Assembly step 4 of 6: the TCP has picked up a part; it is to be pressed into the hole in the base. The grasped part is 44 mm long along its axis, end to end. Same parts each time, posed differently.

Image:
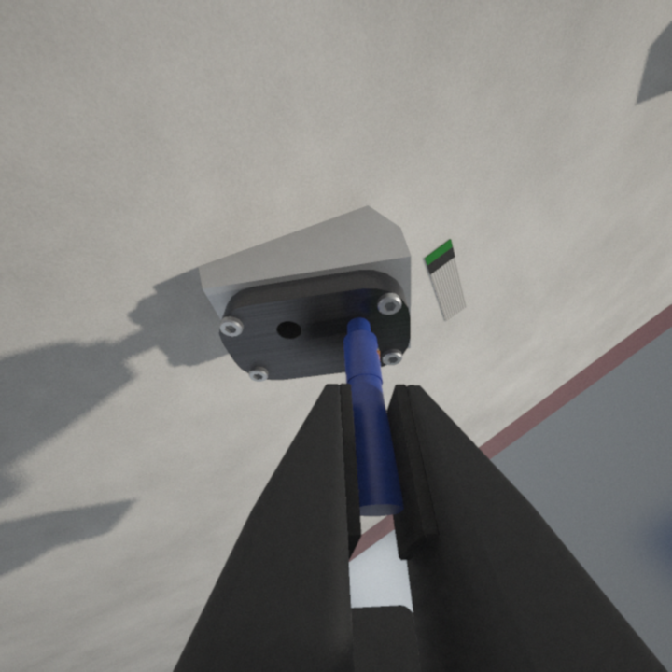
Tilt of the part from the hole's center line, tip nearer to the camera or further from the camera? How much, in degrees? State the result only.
nearer, 3 deg
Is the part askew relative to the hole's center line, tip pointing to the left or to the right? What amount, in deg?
0 deg

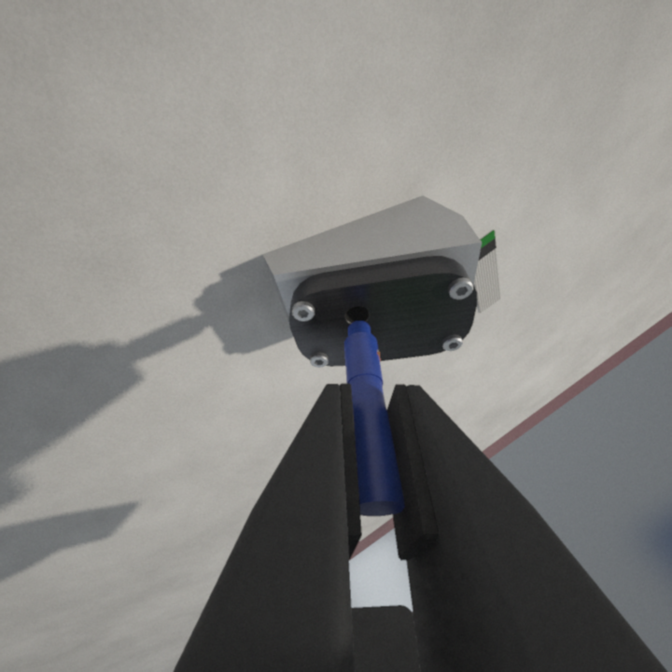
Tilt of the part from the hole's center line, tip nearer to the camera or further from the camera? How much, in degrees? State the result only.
0 deg
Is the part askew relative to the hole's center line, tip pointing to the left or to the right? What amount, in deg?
0 deg

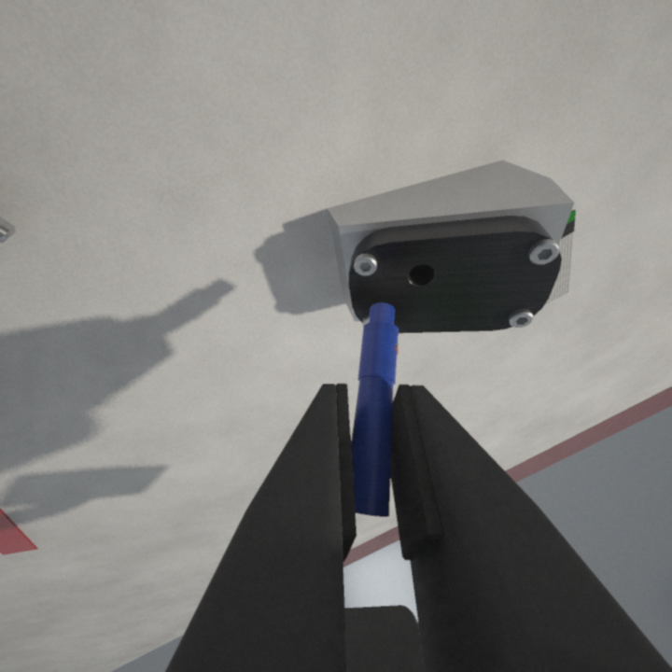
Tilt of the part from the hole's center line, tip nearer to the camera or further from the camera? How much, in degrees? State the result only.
nearer, 21 deg
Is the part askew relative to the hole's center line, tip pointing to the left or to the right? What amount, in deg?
right, 4 deg

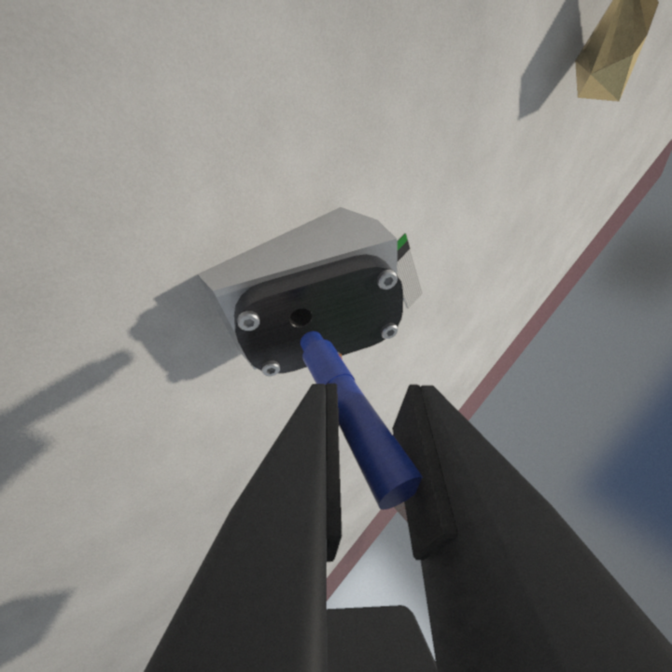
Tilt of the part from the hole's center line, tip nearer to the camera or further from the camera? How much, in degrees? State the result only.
0 deg
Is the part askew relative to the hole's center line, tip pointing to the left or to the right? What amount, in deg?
left, 8 deg

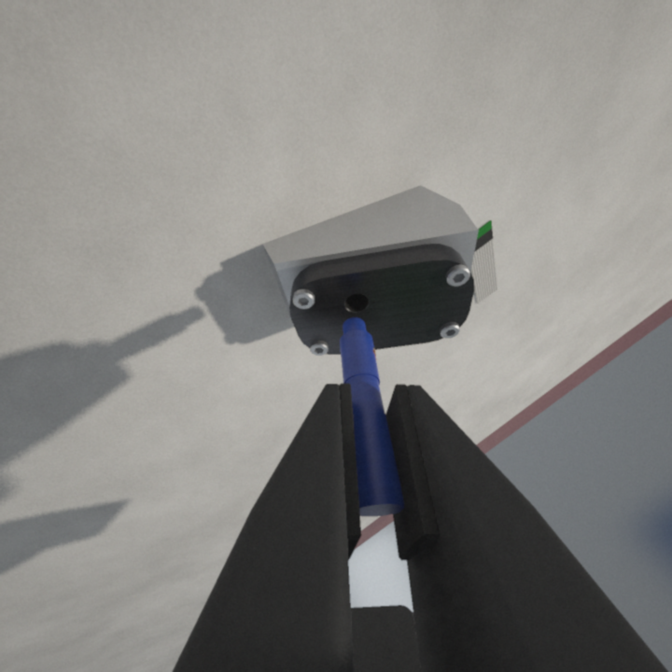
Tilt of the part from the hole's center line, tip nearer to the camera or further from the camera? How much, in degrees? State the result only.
nearer, 3 deg
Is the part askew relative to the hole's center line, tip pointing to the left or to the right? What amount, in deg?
left, 1 deg

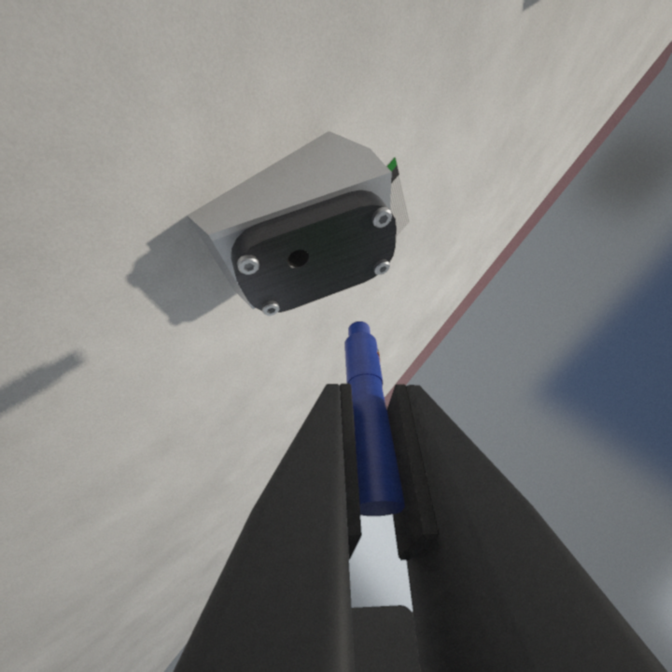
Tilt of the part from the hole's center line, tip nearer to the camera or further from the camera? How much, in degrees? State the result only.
further, 15 deg
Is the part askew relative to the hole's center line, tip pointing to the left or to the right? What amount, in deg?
right, 15 deg
